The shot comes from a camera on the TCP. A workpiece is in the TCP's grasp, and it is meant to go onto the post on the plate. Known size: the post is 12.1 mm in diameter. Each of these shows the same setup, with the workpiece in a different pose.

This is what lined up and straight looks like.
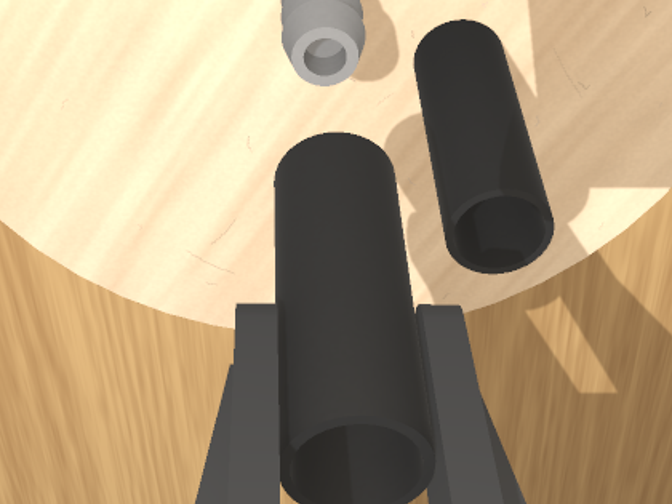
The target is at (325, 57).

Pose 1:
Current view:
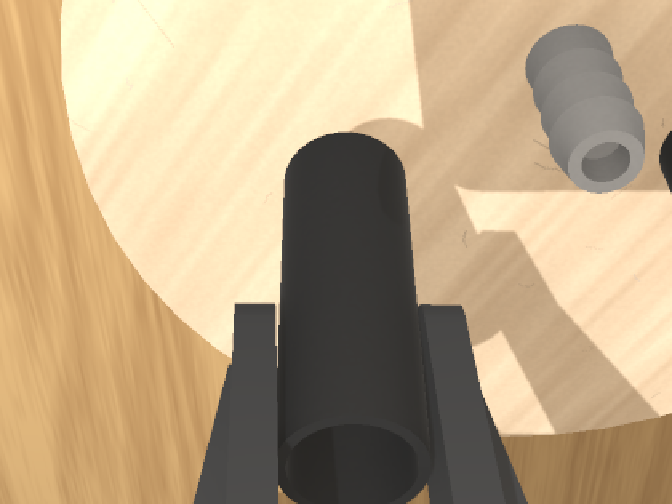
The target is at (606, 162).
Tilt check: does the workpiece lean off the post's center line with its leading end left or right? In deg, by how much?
2° right
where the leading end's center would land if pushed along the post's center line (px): (344, 172)

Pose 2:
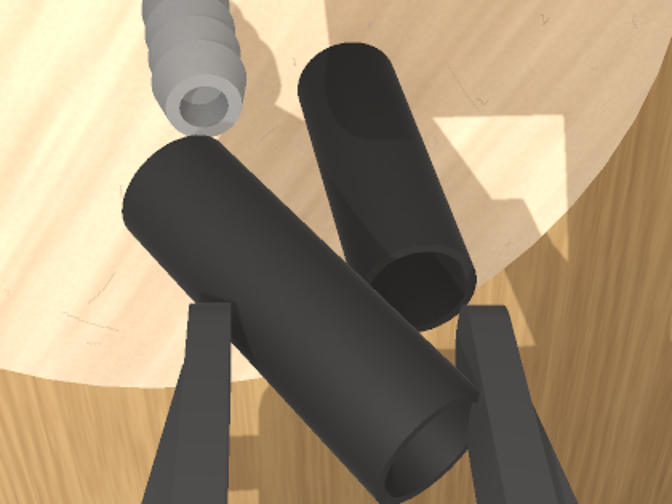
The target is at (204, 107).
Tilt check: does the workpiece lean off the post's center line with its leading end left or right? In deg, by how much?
28° left
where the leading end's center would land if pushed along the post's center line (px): (165, 123)

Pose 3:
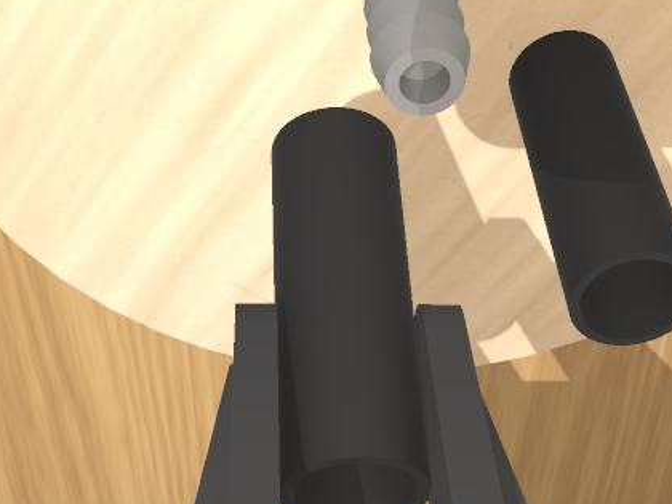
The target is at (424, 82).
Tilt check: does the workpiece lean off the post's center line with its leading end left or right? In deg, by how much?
1° right
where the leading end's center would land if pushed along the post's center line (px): (332, 135)

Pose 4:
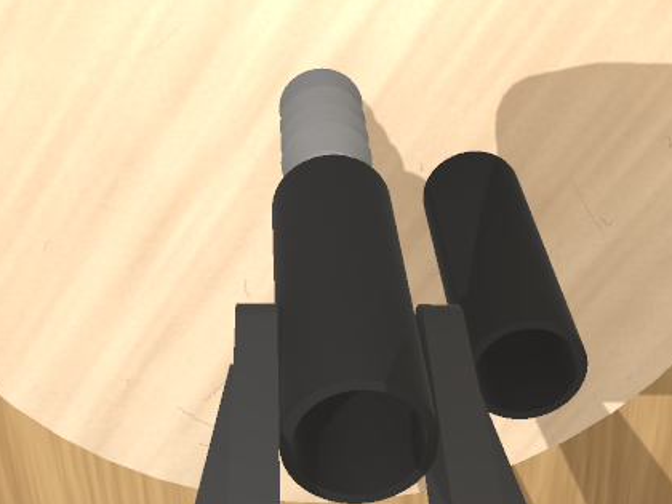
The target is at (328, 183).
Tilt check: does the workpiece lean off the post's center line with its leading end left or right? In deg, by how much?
0°
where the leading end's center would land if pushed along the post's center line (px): (328, 182)

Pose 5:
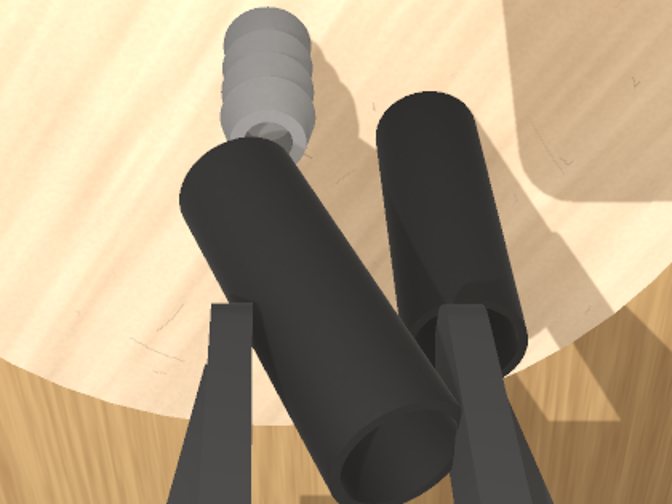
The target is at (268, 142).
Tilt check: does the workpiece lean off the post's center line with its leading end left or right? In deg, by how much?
21° left
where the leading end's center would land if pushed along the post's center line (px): (237, 158)

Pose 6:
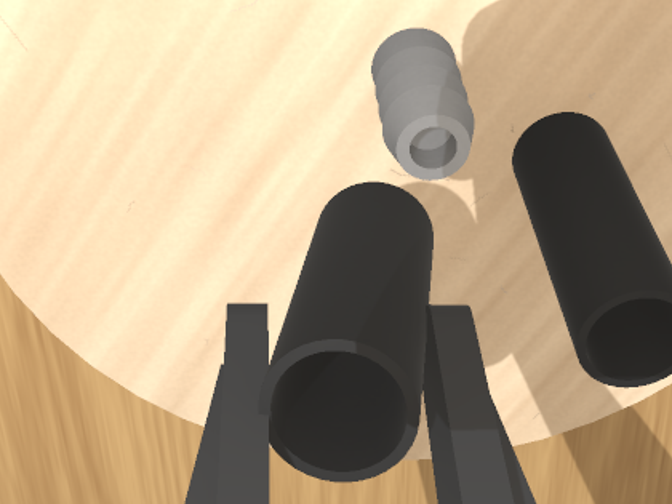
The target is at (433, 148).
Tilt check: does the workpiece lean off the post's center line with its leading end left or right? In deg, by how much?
6° right
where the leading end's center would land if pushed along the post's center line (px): (370, 205)
